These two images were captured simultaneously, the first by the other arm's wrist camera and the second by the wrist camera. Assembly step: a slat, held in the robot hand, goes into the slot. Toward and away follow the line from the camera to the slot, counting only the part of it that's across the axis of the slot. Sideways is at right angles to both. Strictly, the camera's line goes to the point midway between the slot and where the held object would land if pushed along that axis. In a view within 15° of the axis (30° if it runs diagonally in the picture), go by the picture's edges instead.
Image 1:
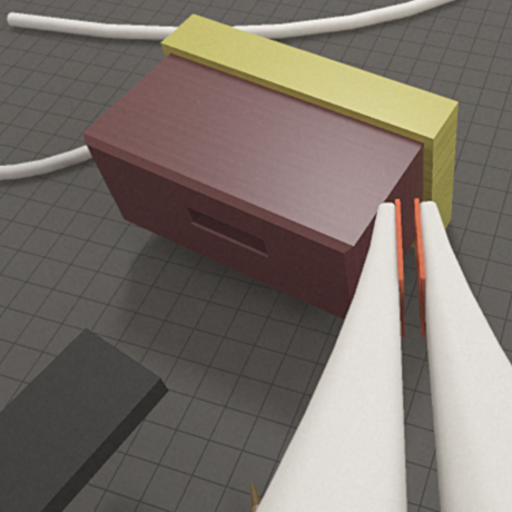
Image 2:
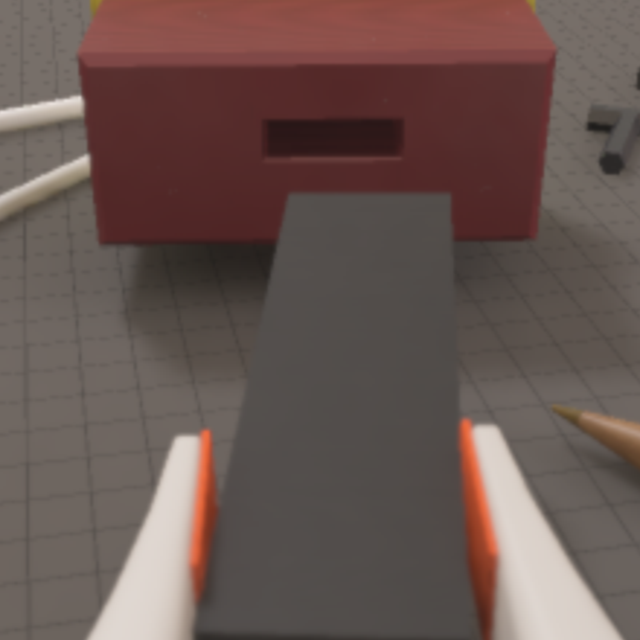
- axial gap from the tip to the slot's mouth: 43 mm
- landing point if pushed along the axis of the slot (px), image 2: [355, 116]
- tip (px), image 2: [369, 213]
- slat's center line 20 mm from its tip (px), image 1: [59, 429]
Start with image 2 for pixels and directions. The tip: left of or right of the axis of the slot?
right
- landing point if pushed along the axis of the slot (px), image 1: [235, 227]
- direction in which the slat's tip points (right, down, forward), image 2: [0.07, -0.57, 0.82]
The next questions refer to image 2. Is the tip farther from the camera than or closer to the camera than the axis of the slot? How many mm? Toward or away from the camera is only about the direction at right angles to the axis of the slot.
4 mm closer
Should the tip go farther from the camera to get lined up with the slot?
yes
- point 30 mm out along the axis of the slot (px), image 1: [154, 317]
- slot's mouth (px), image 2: [333, 140]
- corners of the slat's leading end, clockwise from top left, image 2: [288, 193], [450, 193], [448, 232], [290, 232]
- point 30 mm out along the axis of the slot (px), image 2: [339, 205]
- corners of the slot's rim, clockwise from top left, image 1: [185, 207], [262, 240], [266, 256], [191, 223]
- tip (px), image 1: [127, 358]
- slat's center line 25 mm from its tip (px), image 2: [362, 289]
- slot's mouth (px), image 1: [225, 231]
